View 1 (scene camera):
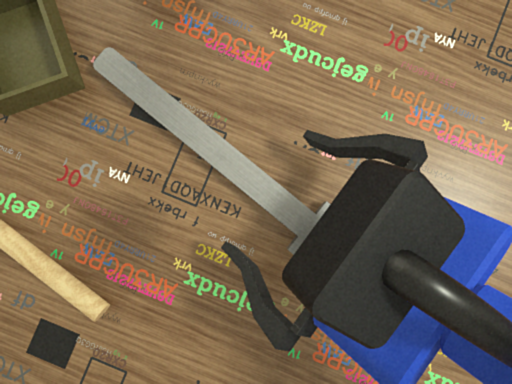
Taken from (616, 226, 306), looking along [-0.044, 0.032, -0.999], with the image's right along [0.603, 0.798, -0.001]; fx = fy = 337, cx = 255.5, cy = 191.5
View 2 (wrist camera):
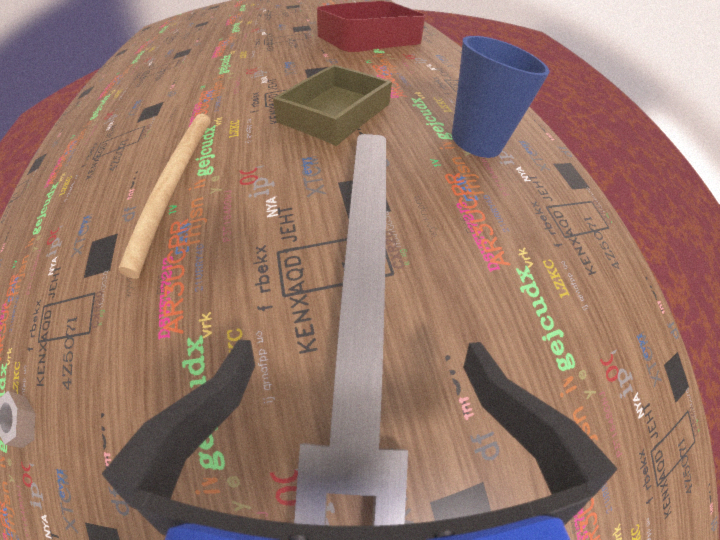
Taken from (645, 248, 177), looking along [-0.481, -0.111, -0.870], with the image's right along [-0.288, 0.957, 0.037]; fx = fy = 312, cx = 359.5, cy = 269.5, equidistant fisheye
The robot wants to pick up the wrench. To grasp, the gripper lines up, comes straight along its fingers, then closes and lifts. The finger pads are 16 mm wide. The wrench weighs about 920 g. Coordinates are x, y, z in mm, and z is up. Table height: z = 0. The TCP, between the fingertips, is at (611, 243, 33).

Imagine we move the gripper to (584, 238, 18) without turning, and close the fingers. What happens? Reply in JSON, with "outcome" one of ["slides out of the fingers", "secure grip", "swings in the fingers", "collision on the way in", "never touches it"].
{"outcome": "secure grip"}
